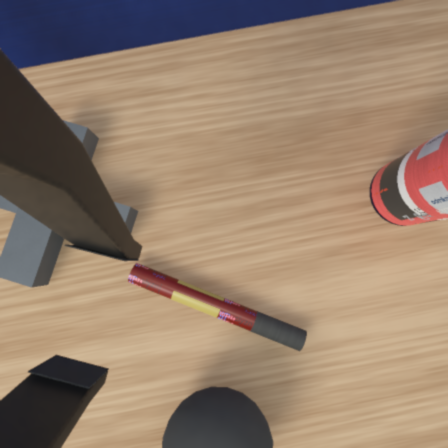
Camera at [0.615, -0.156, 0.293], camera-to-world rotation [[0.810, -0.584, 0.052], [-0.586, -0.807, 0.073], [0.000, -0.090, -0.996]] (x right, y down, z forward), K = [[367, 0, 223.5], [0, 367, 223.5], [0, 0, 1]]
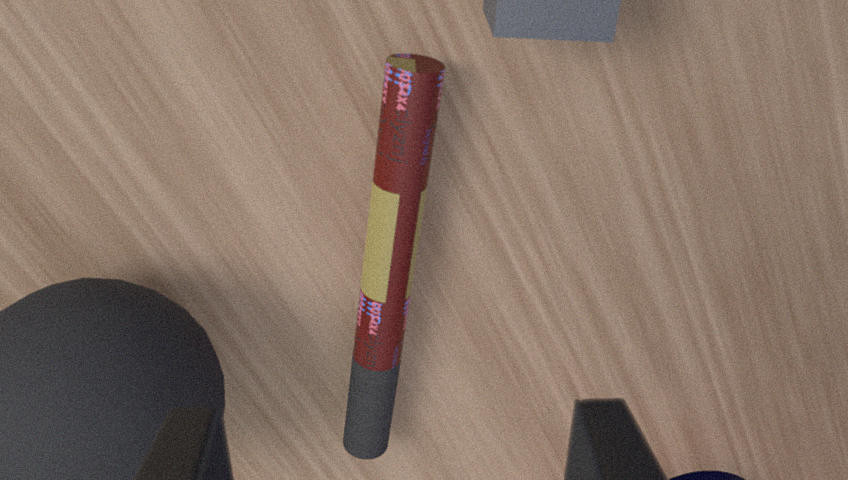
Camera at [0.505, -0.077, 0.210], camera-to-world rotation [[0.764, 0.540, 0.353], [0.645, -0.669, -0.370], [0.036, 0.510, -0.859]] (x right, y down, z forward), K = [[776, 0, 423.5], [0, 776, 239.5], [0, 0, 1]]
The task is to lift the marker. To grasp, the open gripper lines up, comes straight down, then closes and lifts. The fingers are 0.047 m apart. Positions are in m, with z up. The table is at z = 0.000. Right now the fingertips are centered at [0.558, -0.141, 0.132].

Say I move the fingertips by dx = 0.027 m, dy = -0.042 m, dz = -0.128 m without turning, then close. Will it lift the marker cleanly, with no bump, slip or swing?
Yes
